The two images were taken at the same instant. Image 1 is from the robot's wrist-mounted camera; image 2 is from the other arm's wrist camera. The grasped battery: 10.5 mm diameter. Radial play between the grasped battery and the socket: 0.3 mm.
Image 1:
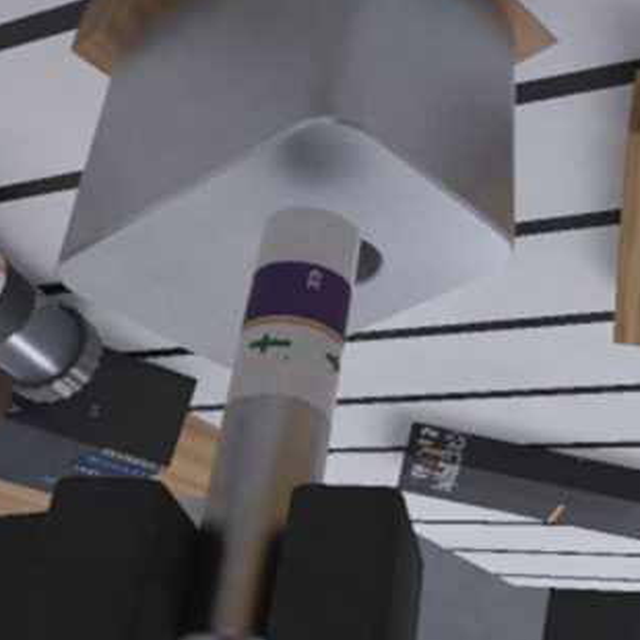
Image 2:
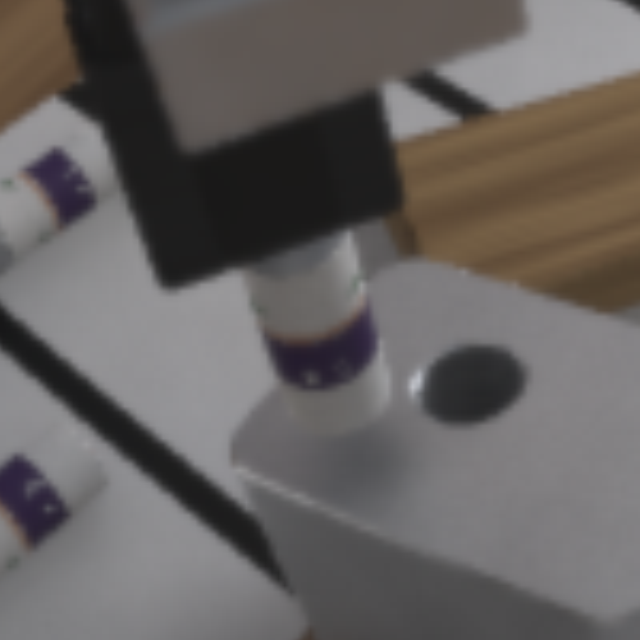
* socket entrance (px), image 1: [335, 261]
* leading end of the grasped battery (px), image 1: [312, 231]
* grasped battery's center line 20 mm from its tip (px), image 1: [282, 398]
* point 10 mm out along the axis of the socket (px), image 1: [327, 332]
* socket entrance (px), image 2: [469, 382]
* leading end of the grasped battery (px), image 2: [339, 397]
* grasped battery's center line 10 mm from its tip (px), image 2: [317, 327]
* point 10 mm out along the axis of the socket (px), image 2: [448, 312]
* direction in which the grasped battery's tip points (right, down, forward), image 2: [0.10, 0.76, 0.64]
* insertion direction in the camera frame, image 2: [0.16, 0.78, 0.61]
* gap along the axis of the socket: 5.0 mm
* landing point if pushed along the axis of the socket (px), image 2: [351, 430]
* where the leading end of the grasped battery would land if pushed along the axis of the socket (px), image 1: [317, 195]

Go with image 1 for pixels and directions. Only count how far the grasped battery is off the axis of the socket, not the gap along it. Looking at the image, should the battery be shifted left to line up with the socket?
No

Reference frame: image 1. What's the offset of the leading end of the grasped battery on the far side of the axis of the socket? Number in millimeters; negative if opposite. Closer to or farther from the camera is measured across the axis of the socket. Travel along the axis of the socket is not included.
-12.5

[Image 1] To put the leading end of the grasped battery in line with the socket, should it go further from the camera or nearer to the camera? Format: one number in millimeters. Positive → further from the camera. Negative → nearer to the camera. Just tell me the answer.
12.5

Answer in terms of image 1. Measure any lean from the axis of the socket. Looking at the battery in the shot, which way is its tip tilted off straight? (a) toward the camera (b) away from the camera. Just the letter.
a

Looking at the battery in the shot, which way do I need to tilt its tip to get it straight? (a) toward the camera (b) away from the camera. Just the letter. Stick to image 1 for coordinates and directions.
b
